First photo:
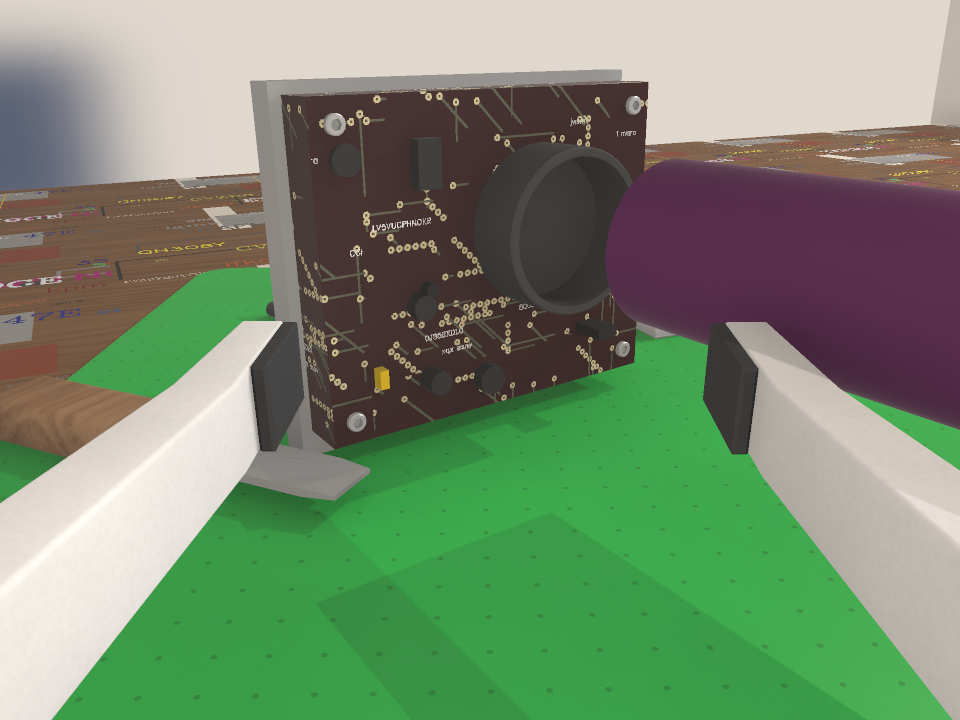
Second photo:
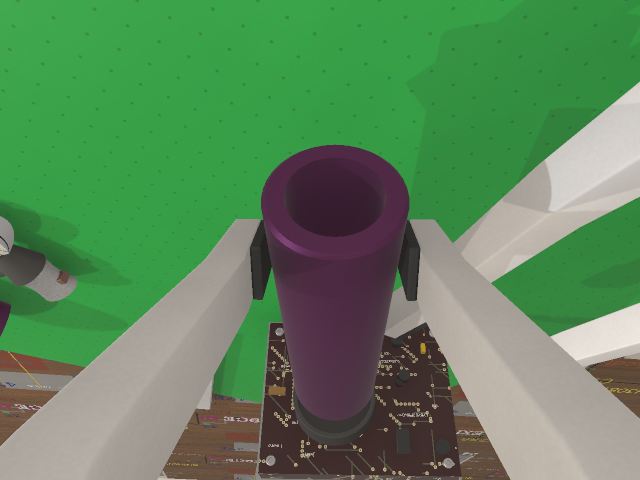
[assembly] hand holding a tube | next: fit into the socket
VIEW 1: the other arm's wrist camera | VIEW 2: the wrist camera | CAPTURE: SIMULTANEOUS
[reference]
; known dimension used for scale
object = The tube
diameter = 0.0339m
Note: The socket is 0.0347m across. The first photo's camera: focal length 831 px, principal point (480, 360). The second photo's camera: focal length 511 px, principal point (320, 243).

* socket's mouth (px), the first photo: (579, 233)
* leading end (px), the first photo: (667, 243)
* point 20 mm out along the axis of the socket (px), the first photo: (642, 248)
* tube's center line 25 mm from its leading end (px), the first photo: (770, 266)
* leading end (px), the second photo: (334, 379)
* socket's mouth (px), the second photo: (334, 395)
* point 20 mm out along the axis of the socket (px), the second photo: (334, 380)
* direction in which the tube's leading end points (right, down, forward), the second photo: [0.02, 0.57, 0.82]
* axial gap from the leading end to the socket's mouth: 27 mm
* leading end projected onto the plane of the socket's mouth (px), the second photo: (334, 399)
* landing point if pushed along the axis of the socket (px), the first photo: (579, 224)
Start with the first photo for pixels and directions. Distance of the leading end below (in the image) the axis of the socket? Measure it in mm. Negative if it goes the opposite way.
-2
